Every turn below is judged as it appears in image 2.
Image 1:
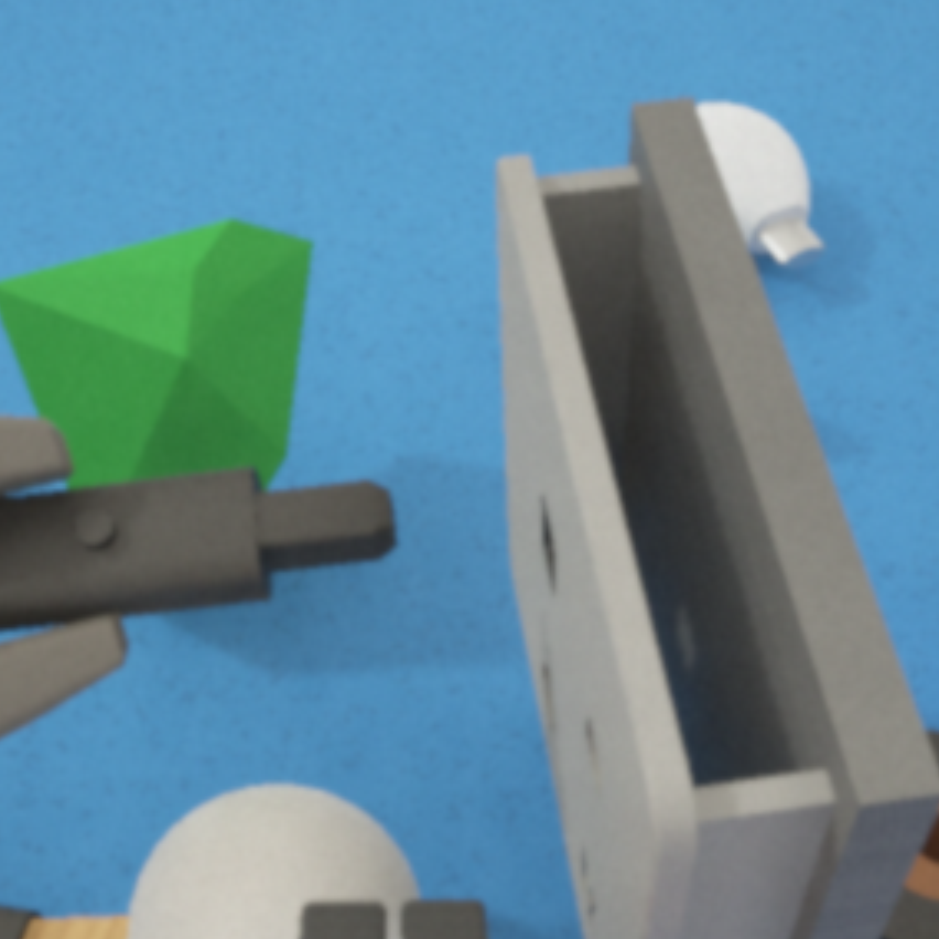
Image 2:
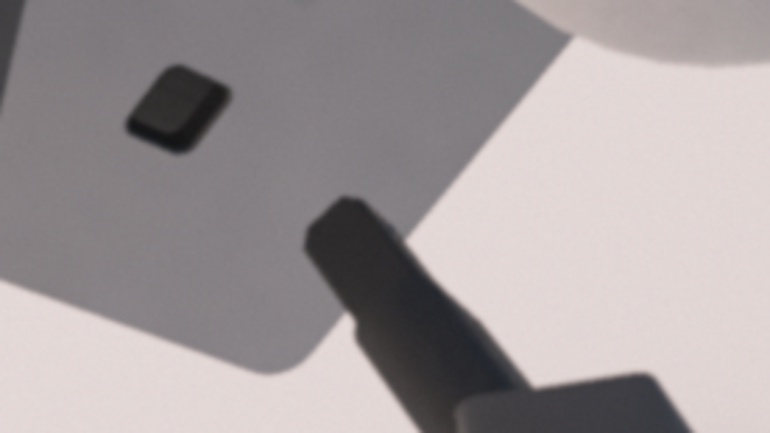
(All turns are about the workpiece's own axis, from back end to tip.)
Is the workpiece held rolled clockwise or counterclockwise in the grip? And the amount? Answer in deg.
Counterclockwise, 29°
